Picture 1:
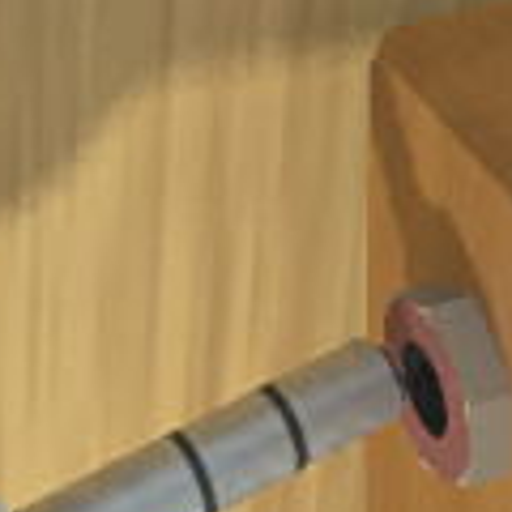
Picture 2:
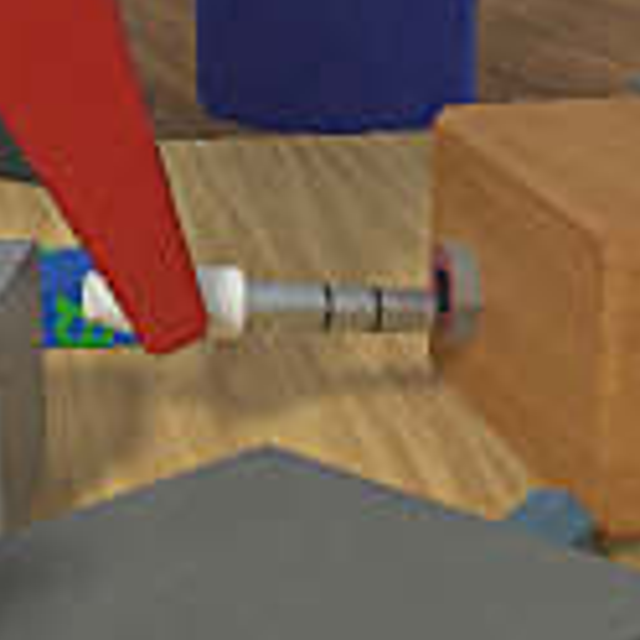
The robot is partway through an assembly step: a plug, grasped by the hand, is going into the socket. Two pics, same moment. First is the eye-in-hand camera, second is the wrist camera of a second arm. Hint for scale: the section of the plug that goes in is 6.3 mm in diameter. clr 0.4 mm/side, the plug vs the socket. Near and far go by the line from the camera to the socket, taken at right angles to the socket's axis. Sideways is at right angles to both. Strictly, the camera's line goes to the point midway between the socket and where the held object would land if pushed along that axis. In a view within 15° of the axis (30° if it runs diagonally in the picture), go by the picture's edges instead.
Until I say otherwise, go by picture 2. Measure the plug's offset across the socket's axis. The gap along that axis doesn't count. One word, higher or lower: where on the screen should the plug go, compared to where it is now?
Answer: higher
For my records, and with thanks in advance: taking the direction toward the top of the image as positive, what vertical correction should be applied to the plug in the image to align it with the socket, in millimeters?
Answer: +2.9 mm
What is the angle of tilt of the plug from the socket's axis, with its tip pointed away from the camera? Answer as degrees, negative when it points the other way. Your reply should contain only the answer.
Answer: 7
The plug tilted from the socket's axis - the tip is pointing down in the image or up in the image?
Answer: Down
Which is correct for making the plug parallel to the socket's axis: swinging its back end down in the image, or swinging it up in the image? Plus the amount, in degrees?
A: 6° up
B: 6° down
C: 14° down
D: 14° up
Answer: B
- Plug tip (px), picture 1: (387, 372)
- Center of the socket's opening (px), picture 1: (424, 389)
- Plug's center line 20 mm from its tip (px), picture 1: (150, 496)
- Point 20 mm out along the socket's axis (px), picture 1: (167, 472)
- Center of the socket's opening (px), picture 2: (442, 291)
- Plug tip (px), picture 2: (433, 312)
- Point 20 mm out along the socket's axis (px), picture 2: (307, 300)
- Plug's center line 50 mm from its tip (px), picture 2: (94, 297)
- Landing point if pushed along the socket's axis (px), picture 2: (443, 311)
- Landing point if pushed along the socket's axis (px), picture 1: (405, 366)
